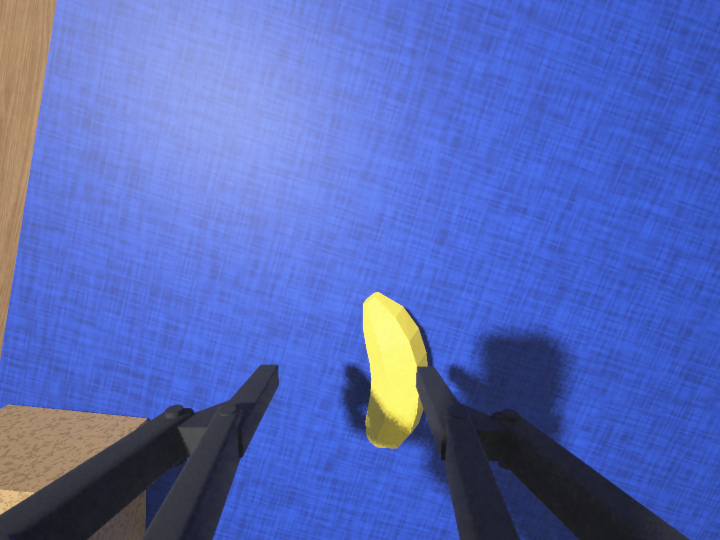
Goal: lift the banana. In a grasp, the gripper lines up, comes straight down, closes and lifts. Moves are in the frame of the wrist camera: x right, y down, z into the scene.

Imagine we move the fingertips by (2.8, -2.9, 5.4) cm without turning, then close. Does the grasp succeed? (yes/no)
no

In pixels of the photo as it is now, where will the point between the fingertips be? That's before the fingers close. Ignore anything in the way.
(399, 293)
